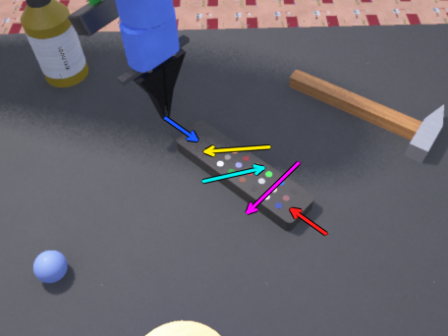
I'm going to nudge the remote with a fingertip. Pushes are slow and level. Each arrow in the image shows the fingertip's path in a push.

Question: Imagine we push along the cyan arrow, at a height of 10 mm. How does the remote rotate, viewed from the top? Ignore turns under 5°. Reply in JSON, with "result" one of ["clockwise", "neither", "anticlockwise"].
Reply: {"result": "neither"}
